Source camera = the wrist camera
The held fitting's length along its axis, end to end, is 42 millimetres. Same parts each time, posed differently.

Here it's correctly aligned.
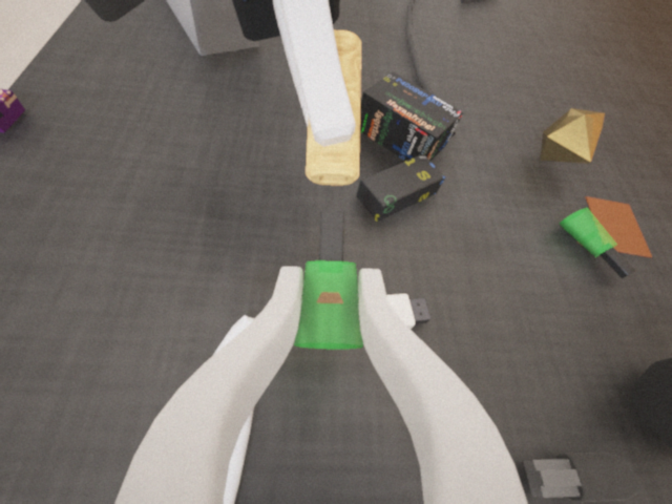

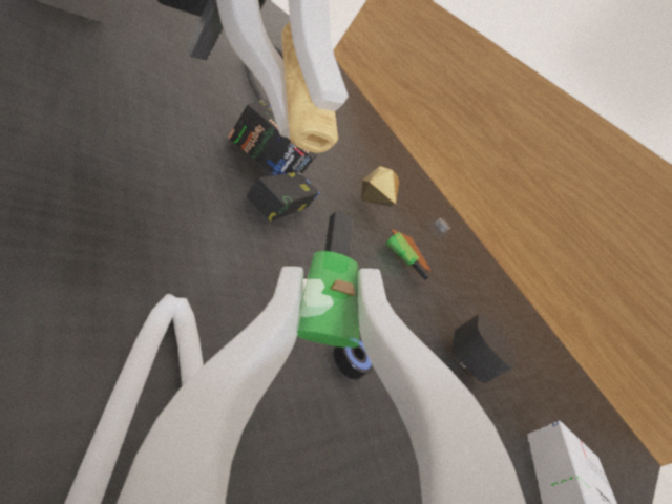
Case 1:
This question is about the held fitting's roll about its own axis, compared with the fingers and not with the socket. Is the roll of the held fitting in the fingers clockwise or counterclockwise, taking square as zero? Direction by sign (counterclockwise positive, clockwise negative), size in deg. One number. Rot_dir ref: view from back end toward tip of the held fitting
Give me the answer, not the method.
-31
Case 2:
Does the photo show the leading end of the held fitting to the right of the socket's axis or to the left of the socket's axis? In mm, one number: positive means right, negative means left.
5.9
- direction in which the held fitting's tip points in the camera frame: [0.11, -0.89, 0.45]

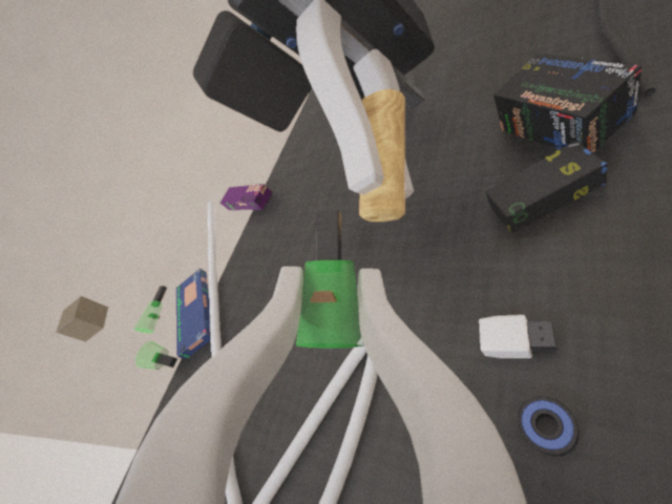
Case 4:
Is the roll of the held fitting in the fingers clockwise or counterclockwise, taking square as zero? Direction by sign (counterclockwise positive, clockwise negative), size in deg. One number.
16
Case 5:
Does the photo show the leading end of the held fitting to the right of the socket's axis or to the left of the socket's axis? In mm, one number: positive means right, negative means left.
-18.7
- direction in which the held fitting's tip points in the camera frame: [-0.01, -0.99, 0.16]

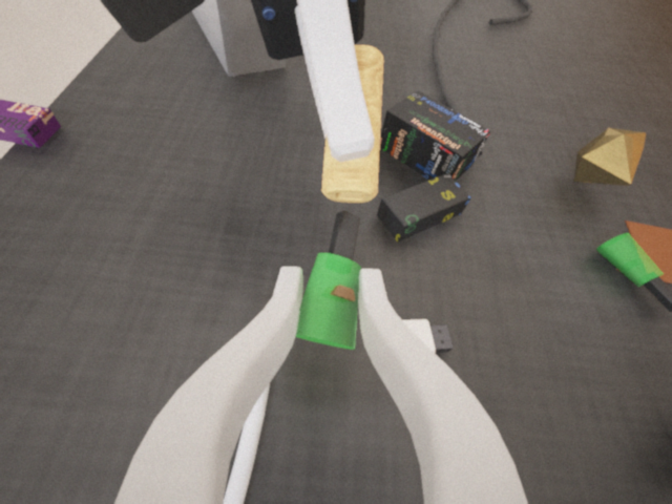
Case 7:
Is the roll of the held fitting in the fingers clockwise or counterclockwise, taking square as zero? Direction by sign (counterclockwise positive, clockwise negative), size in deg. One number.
-32
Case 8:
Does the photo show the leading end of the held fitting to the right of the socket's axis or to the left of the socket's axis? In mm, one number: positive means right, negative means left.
-0.2
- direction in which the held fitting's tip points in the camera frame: [0.19, -0.93, 0.33]

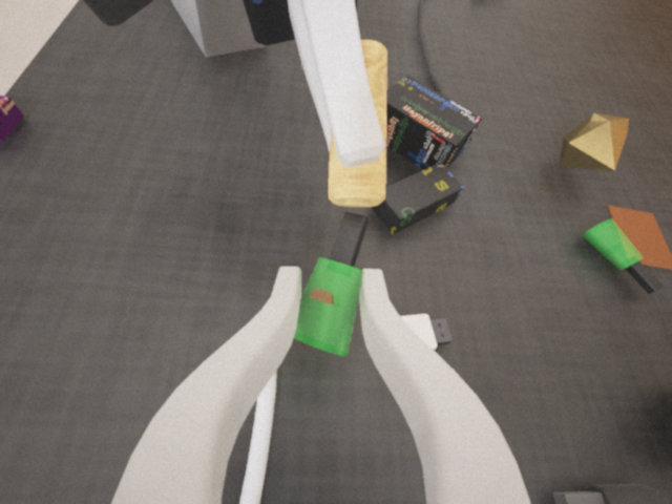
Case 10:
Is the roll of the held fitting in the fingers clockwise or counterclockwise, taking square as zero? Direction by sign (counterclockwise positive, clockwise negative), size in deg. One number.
24
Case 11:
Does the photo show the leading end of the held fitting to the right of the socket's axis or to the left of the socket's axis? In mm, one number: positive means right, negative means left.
-0.1
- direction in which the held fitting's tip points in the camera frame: [0.31, -0.95, 0.09]

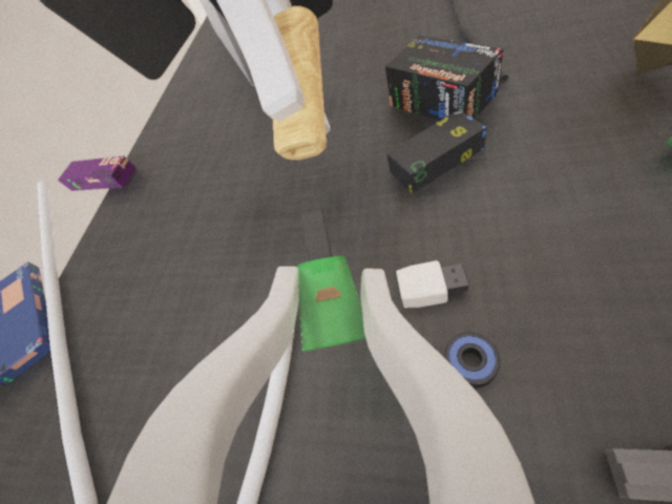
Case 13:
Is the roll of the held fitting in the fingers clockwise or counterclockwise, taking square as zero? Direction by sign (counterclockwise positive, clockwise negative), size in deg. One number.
1
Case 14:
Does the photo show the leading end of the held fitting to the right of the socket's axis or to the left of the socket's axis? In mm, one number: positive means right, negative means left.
2.1
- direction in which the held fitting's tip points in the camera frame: [-0.20, -0.96, 0.21]

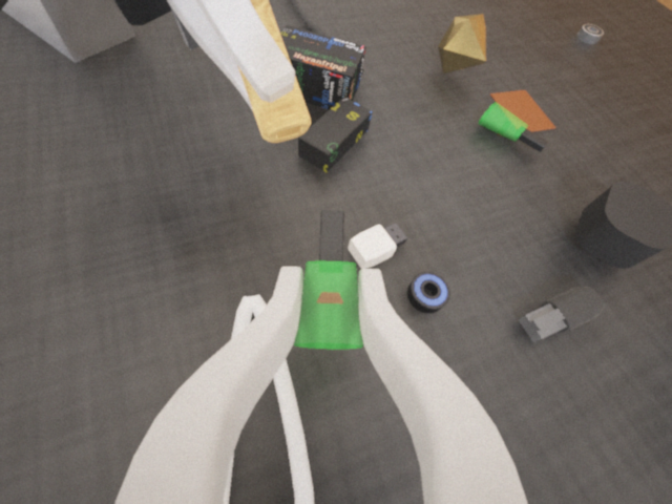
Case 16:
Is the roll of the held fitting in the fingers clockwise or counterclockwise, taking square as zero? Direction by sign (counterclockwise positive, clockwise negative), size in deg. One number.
0
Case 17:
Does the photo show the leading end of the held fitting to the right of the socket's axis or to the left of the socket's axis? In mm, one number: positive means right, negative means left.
4.7
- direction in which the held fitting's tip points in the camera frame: [0.03, -0.99, 0.13]

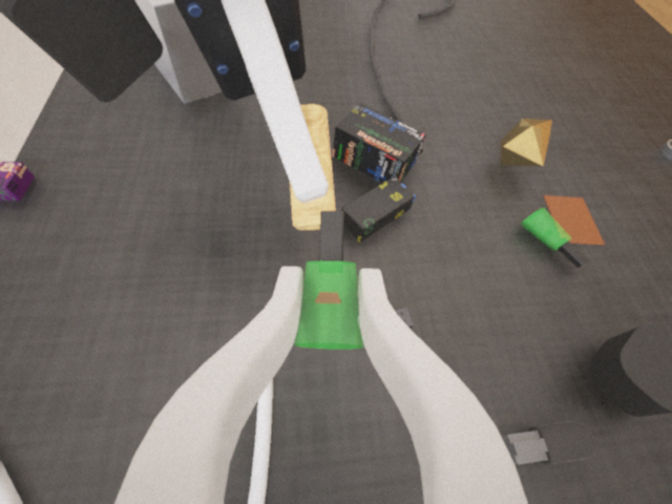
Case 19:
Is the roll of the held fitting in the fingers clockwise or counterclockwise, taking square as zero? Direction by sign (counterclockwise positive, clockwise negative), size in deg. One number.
4
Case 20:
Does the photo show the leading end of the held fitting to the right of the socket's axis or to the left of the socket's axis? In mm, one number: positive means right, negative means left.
6.2
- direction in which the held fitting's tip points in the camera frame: [0.03, -0.99, 0.13]
